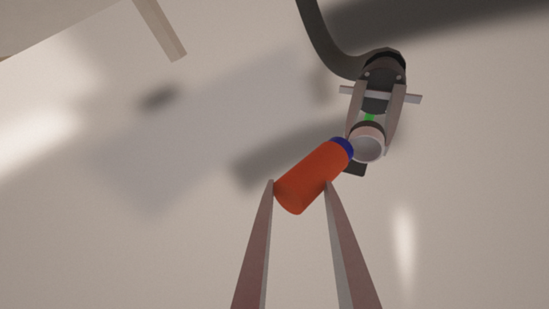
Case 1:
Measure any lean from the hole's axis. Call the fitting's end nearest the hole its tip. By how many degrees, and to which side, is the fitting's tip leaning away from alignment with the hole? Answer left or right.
20 degrees, right

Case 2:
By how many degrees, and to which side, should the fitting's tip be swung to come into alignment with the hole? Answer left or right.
20 degrees, left

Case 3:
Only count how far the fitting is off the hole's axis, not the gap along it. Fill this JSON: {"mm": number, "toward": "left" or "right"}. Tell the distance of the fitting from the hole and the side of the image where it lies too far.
{"mm": 18.1, "toward": "left"}
